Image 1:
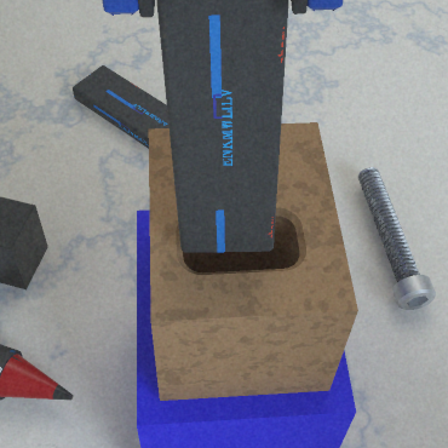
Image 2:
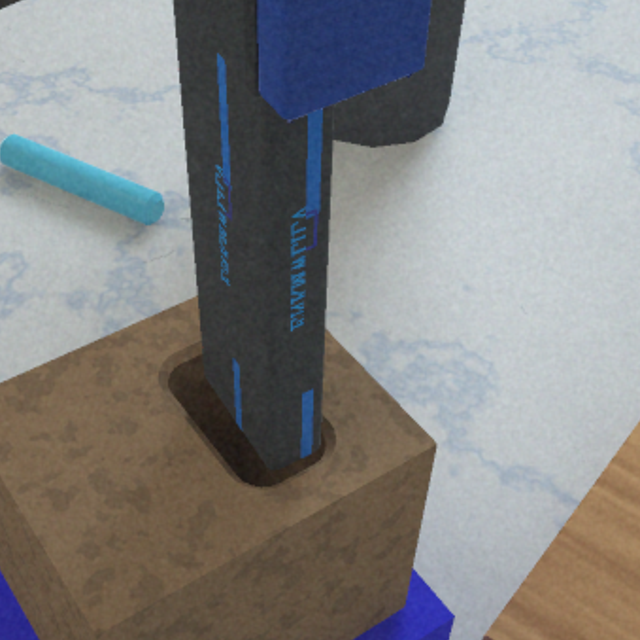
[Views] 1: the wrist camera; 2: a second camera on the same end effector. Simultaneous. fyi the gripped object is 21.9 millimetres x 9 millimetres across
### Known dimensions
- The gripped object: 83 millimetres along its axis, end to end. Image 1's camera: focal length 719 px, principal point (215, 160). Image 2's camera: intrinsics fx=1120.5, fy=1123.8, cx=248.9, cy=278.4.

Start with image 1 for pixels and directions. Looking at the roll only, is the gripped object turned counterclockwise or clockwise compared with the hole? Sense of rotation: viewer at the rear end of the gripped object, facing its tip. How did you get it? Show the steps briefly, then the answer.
Across its tip, its midline runs from (184, 239) to (269, 237)
Matched to the hole, that would run from (184, 241) to (269, 235)
So it's rolled about 4° clockwise
So: clockwise

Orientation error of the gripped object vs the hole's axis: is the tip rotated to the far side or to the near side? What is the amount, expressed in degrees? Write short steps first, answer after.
If it were straight, the gripped object would be seen about 33° from end-on
It's seen about 37° from end-on
Its rear end leans 37 - 33 = 4° to the far side, so its tip points to the near side
So: 4° to the near side

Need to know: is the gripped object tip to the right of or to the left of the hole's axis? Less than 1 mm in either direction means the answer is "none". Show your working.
Tip at (227, 238), hole at (240, 240)
Gap along the axis ≈ 1.9 mm
Pushed straight in, it lands at (226, 242)
Its miss has a component of 13.7 px left
Scale that way ≈ 4.15 px/mm
Offset = 13.7 / 4.15 = 3.3 mm
So: left

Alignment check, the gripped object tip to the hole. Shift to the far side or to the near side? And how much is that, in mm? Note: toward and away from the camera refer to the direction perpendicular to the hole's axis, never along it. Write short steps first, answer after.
Image 1: tip at (227, 238), hole at (240, 240)
Image 2: tip at (260, 410), hole at (245, 405)
Let g be the gap along the axis, d the offset away from image 1's camera, and s the offset to the right in image 1
s ≈ -3.3 mm
In image 1 it looks 0.1 mm out along the axis: 0.55 g + 0.84 d + 0.01 s = 0.1
In image 2 it looks -0.7 mm out along the axis: 0.64 g - 0.33 d + 0.69 s = -0.7
Solving: g = 1.9 mm, d = -1.1 mm
So: 1.1 mm to the far side
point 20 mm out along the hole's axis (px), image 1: (244, 190)
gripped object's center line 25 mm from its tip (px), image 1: (225, 168)
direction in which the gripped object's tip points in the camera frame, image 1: [0.02, 0.68, 0.73]
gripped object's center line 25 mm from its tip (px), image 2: (258, 300)
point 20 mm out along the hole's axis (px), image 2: (246, 314)
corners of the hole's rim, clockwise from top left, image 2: (156, 368), (237, 331), (338, 445), (253, 491)
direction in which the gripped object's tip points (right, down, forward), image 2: [0.02, 0.68, 0.73]
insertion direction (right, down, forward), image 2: [-0.01, 0.73, 0.69]
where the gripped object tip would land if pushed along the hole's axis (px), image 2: (260, 418)

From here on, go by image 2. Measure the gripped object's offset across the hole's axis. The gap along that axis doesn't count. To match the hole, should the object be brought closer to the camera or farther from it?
Farther

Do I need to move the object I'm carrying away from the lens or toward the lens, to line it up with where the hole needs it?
I need to move it away from the lens.
